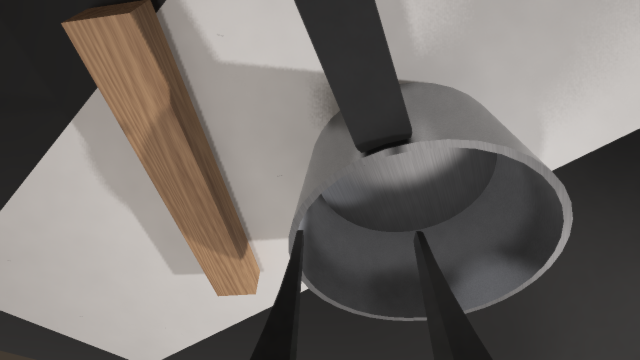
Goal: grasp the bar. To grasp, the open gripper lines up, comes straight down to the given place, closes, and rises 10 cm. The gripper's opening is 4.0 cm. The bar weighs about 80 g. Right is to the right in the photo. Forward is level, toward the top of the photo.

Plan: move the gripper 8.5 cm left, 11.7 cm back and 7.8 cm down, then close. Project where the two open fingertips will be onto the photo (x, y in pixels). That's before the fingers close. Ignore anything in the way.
(200, 256) and (253, 257)

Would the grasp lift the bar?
Yes

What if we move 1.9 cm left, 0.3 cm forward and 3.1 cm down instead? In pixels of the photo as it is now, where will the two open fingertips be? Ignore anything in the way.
(263, 173) and (357, 174)

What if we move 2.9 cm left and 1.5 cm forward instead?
(216, 204) and (334, 205)
